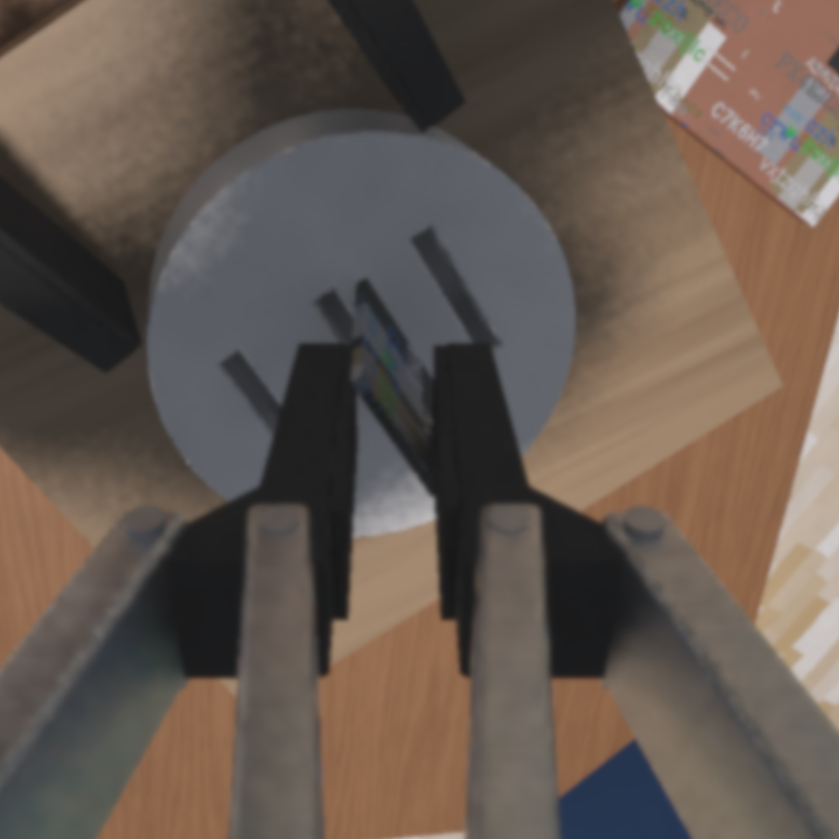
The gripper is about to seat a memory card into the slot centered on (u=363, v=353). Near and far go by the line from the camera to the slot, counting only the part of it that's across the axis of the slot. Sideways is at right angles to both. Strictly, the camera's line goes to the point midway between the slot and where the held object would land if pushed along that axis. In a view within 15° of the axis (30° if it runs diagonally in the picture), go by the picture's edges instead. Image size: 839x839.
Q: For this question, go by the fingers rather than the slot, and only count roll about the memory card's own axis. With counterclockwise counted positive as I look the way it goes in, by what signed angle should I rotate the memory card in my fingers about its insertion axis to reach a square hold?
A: -30°

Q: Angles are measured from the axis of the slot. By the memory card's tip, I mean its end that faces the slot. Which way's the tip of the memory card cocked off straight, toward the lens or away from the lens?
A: Toward

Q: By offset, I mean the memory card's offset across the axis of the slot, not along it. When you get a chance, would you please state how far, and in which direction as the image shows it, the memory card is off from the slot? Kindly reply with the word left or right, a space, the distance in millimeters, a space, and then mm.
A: right 7 mm

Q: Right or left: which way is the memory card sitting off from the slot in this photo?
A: right

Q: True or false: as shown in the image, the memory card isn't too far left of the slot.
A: True

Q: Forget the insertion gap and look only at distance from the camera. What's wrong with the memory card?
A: Too close to the camera.

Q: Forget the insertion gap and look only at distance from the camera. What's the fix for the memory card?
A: Move it away from the camera.

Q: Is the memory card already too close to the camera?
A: Yes

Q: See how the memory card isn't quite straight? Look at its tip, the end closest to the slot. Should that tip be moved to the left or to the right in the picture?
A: Left
